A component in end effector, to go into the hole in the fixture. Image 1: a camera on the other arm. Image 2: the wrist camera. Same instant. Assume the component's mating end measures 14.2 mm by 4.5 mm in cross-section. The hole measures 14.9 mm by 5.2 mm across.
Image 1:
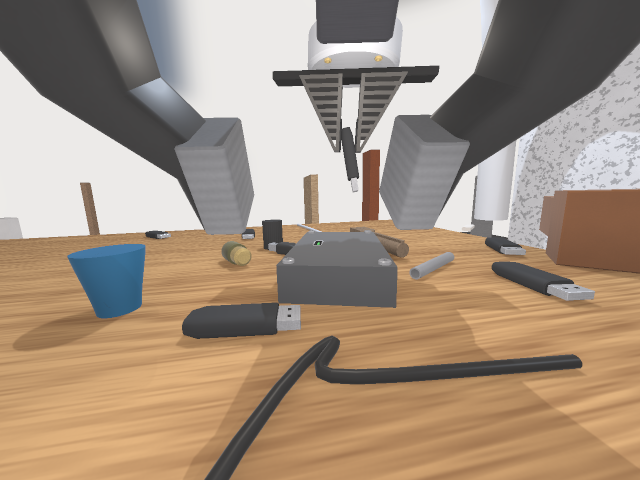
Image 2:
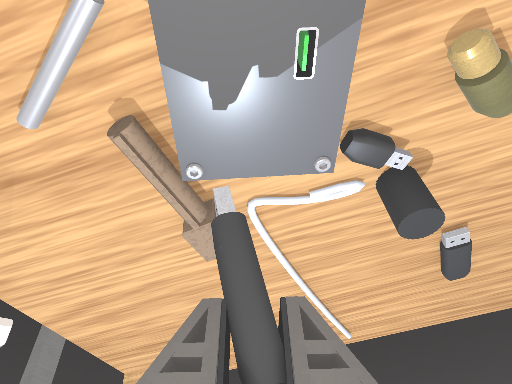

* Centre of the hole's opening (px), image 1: [318, 242]
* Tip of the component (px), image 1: [355, 191]
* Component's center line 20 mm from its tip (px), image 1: [351, 167]
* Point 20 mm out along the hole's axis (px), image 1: [317, 216]
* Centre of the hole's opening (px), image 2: [306, 54]
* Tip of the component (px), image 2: [222, 203]
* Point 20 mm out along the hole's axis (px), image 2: [319, 83]
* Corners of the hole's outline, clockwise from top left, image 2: [299, 30], [316, 30], [311, 76], [296, 77]
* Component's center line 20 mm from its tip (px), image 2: [236, 263]
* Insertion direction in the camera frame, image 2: [-0.08, -0.67, 0.74]
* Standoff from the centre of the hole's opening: 38 mm
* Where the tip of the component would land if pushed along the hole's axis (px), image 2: [221, 131]
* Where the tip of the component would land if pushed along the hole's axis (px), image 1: [355, 236]
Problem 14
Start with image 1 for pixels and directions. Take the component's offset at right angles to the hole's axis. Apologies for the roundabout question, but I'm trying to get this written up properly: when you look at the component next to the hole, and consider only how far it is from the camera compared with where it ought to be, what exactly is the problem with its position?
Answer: It's too far from the camera
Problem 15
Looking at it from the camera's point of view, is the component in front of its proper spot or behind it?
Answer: behind
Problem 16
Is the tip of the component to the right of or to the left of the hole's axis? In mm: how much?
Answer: 30 mm right
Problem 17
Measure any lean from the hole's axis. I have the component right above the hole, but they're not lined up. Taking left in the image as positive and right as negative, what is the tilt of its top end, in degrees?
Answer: 9°
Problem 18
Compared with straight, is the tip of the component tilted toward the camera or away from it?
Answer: The tip is tilted 5° toward the camera.
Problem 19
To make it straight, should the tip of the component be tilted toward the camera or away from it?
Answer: The tip should be tilted 5° away from the camera.
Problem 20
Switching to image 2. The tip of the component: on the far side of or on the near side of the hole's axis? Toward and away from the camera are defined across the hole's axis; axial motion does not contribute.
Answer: Far side
